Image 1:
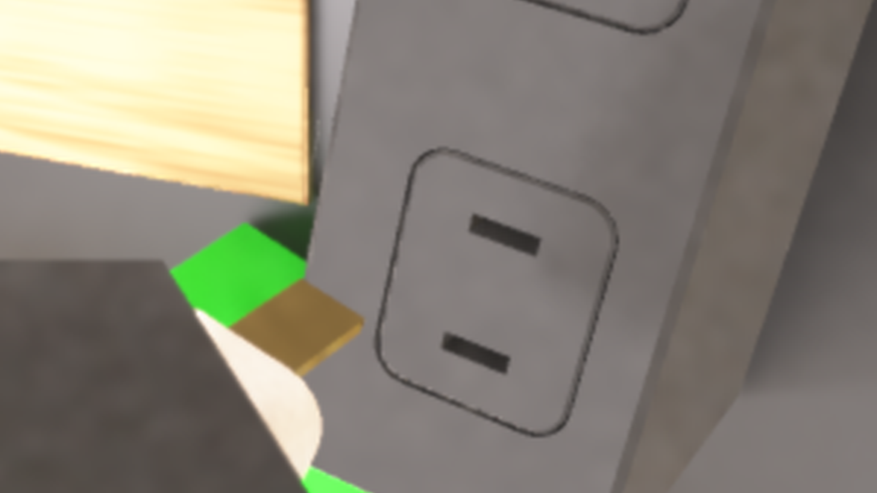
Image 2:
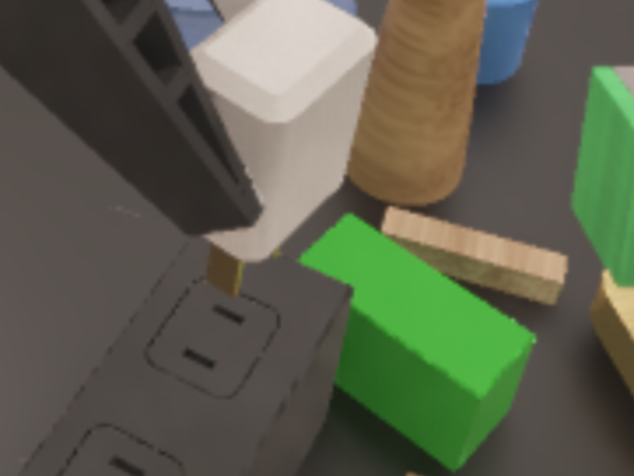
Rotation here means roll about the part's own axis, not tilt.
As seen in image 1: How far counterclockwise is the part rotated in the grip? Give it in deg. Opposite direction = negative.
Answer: -15
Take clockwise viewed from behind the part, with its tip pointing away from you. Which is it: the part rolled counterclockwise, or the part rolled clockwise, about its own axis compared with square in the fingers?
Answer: Clockwise
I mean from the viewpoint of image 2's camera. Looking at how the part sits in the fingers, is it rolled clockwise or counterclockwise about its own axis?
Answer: Clockwise
